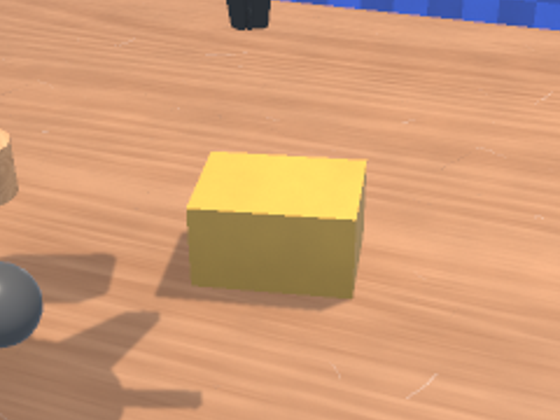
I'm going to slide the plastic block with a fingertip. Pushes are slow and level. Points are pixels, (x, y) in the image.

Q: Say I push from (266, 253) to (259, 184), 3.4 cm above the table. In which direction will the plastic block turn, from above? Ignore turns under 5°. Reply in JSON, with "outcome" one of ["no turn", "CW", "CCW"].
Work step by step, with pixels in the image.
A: In the image, it goes mostly up.
The center of mass is at (279, 222). Projected to the push's height, it's at (279, 200).
The push's line passes left of the center of mass.
Pushing up, left of the center of mass, turns it clockwise.
Answer: {"outcome": "CW"}
